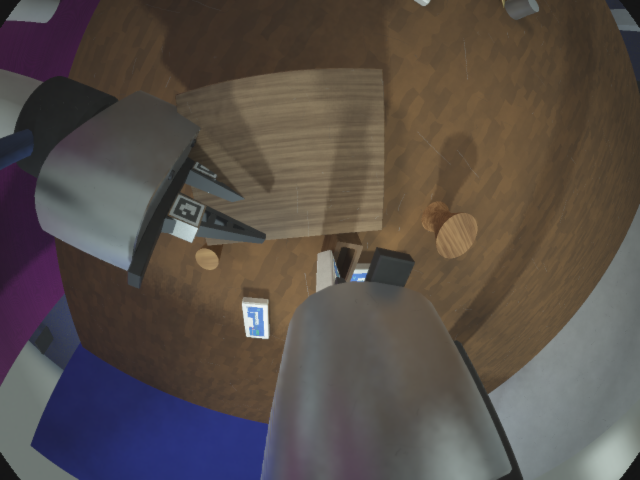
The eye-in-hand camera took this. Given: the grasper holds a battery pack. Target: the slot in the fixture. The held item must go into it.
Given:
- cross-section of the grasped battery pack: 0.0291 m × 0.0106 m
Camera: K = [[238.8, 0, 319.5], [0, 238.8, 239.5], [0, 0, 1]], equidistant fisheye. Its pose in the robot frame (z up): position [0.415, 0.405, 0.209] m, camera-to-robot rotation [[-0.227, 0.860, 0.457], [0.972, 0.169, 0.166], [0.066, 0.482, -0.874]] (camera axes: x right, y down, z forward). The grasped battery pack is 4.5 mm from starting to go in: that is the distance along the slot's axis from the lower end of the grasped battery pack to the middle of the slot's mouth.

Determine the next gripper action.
Tilt the battery pack's rear end 3° right and 6° farther from the camera, pivoting on its leading end. Twist it 30° clockwise, as seen from its rear end. Move the battery pack 10.5 mm right and 3.9 mm farther from the camera. Then guide it straight in.
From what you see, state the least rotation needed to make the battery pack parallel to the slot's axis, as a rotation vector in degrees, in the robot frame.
[-5, 5, 0]
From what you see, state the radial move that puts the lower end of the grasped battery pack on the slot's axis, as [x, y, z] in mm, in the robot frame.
[-1.0, 11.1, 0.0]
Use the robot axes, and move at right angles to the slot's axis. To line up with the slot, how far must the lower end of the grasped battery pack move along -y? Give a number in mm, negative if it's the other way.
-11.1
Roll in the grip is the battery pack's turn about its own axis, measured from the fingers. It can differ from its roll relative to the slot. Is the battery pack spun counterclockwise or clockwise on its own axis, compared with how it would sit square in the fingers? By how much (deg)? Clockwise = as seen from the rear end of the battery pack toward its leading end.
counterclockwise, 30°
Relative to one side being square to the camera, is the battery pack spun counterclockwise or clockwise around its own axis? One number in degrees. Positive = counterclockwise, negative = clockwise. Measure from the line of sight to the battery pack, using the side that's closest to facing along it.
+14
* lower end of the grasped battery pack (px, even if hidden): [329, 267]
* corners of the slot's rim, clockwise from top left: [341, 247], [356, 250], [344, 281], [331, 279]
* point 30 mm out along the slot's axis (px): [350, 290]
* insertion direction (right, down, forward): [-0.07, -0.48, 0.87]
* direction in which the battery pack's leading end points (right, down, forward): [0.01, -0.39, 0.92]
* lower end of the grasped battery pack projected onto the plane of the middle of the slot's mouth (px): [329, 264]
